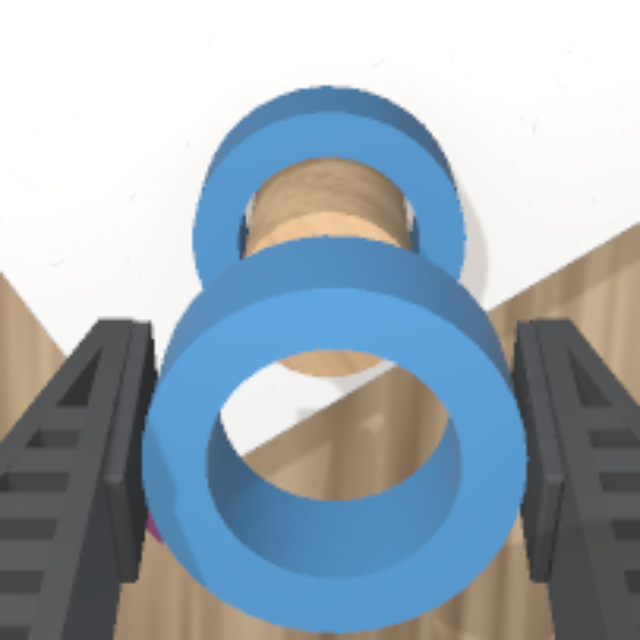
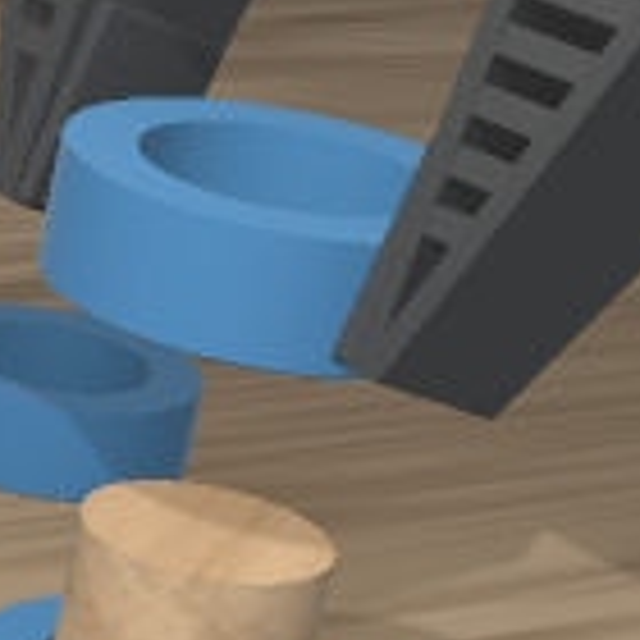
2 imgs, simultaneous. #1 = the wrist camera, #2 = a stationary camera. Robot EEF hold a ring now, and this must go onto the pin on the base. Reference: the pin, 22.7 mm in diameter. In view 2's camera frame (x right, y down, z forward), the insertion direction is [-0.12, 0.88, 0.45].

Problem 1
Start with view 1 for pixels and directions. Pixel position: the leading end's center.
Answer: [334, 397]

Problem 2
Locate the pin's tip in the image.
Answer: [328, 296]

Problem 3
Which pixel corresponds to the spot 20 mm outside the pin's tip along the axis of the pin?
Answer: [327, 386]

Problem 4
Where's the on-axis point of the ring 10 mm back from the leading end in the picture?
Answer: [334, 455]

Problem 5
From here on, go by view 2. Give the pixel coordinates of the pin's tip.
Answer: [207, 530]

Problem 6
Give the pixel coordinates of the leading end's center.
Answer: [256, 298]

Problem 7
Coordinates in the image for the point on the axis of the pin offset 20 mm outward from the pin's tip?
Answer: [255, 317]

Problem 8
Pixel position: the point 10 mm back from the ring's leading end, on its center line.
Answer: [281, 187]

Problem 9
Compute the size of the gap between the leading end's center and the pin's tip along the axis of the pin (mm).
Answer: 21 mm

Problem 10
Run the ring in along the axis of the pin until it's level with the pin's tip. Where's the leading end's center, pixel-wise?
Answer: [205, 526]

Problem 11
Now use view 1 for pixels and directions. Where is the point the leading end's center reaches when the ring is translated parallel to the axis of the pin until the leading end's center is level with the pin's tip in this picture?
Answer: [334, 300]

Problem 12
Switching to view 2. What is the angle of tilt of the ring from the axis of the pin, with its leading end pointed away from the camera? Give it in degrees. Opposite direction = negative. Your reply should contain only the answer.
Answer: 0

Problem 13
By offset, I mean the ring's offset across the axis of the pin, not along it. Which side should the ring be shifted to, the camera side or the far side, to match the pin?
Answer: The camera side, 1 mm.

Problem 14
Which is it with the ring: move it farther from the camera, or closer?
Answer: Move it closer to the camera, 1 mm.
